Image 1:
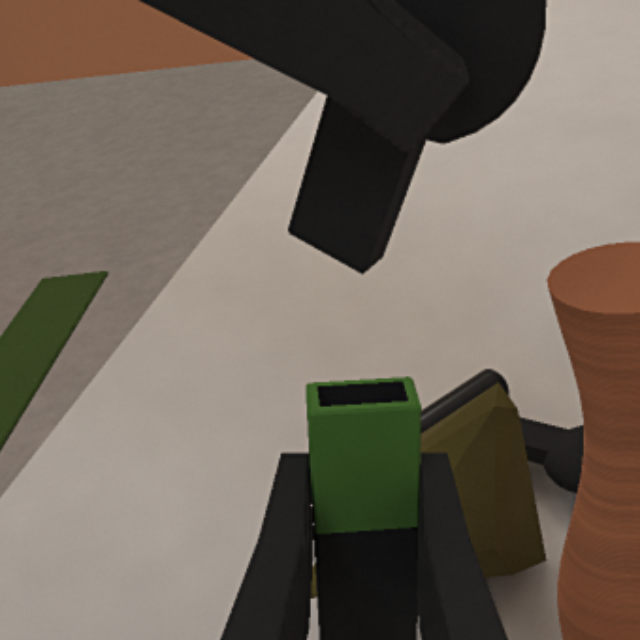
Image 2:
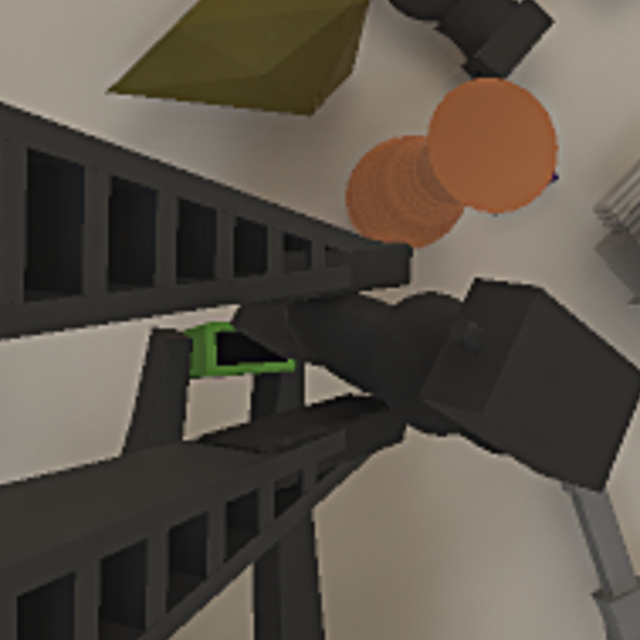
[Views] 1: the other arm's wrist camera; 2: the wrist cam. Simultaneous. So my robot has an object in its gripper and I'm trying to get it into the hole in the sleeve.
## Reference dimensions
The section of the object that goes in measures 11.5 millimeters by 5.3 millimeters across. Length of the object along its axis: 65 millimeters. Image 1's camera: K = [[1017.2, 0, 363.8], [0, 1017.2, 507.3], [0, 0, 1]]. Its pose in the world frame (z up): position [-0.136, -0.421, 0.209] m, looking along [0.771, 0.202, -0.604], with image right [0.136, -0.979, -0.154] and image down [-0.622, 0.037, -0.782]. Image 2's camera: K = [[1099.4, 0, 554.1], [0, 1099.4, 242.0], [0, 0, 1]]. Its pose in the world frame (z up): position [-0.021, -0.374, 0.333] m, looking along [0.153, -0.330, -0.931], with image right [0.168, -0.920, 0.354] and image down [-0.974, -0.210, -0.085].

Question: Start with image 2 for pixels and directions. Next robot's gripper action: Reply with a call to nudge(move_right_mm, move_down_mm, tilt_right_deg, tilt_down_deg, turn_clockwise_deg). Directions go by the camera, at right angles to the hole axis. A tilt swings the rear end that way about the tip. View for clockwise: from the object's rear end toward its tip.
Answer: nudge(3.2, 2.2, -18, -10, -31)

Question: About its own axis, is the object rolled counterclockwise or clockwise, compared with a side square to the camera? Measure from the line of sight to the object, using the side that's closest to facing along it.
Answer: clockwise

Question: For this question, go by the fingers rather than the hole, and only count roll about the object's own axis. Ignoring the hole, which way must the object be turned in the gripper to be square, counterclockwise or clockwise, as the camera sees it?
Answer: It must be turned counterclockwise in the gripper.

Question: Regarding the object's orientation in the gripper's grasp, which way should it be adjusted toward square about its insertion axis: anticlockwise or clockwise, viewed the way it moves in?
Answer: Anticlockwise
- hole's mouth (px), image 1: (362, 393)
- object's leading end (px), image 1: (334, 247)
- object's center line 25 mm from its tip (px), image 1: (397, 56)
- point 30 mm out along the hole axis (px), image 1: (357, 173)
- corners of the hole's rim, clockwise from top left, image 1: (316, 386), (403, 381), (408, 401), (319, 406)
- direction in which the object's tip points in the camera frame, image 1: [-0.30, 0.68, 0.67]
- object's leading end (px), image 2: (263, 326)
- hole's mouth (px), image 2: (252, 346)
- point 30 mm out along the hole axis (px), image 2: (300, 337)
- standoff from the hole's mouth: 20.1 mm
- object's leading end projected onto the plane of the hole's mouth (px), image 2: (233, 333)
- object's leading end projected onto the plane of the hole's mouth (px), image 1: (339, 386)

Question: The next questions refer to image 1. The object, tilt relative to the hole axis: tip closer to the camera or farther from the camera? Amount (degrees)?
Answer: farther, 10°

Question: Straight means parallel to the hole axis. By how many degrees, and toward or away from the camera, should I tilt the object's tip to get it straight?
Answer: 10 degrees, toward the camera.
